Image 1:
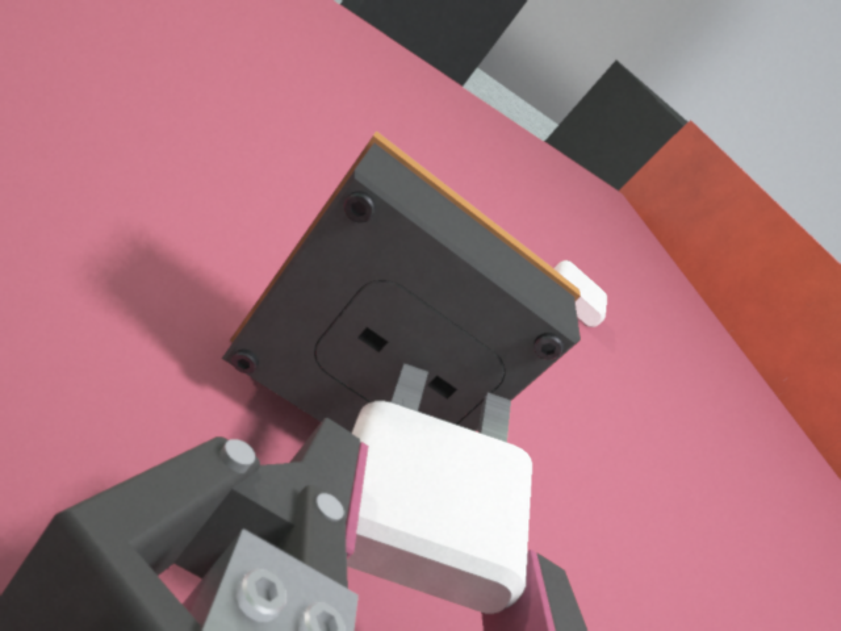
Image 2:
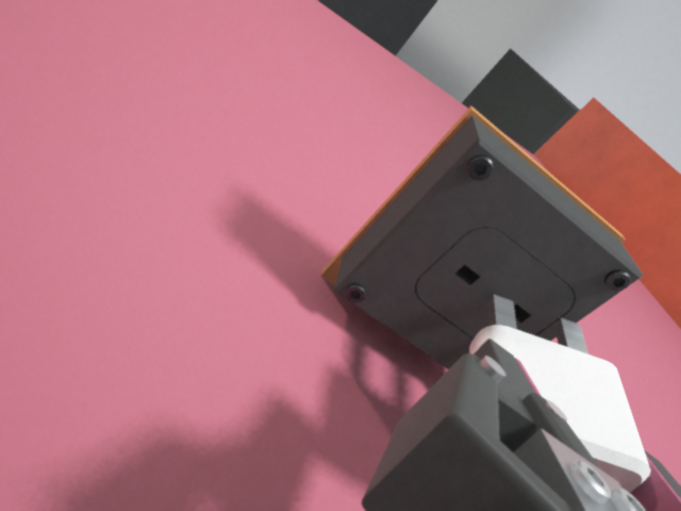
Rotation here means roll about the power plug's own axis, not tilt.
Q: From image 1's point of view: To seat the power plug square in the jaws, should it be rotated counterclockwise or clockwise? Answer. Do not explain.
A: Clockwise
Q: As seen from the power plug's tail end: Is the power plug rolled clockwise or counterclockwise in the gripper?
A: Counterclockwise
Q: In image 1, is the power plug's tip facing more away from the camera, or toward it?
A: Away
